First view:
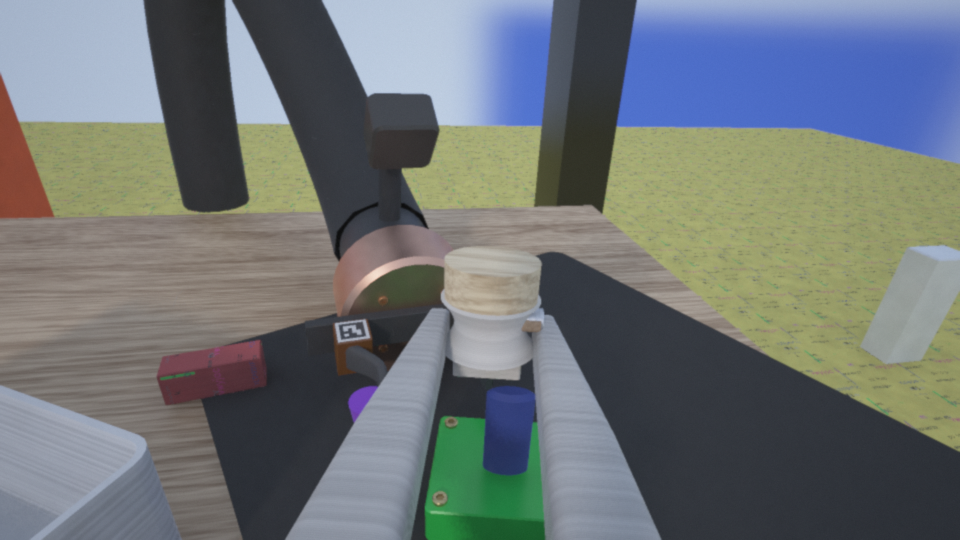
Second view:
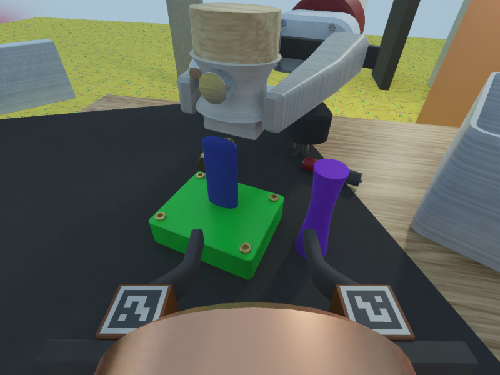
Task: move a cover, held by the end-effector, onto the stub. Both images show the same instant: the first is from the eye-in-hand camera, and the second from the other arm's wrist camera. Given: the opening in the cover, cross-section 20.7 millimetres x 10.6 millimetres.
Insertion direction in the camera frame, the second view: [-0.02, 0.77, 0.64]
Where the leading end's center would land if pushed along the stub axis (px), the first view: (485, 386)

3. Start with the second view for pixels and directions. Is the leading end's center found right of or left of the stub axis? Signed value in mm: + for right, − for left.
8.1
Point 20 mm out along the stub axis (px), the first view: (515, 348)

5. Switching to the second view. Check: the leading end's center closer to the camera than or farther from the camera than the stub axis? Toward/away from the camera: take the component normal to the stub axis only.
Closer

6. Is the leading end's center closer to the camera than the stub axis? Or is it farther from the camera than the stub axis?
Closer
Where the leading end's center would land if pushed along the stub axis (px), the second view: (236, 146)
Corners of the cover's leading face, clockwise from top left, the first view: (456, 352), (519, 356), (519, 380), (452, 376)
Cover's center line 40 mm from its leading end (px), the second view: (234, 23)
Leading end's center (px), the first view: (487, 366)
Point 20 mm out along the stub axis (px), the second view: (216, 99)
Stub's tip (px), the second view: (219, 139)
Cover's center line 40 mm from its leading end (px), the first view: (492, 272)

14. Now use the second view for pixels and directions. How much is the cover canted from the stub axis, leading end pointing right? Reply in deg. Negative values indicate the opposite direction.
0

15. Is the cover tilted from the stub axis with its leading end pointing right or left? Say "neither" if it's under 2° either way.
neither
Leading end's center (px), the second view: (236, 127)
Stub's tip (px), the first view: (511, 390)
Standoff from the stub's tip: 9.6 mm
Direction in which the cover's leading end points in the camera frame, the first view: [-0.04, 0.90, 0.44]
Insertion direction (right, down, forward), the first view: [-0.04, 0.90, 0.44]
